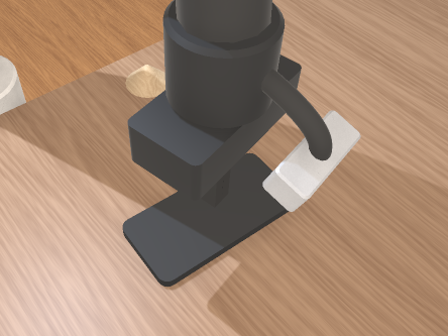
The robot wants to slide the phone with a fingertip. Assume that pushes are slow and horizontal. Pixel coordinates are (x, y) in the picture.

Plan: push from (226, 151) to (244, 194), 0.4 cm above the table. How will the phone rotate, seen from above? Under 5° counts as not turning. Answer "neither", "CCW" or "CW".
CW
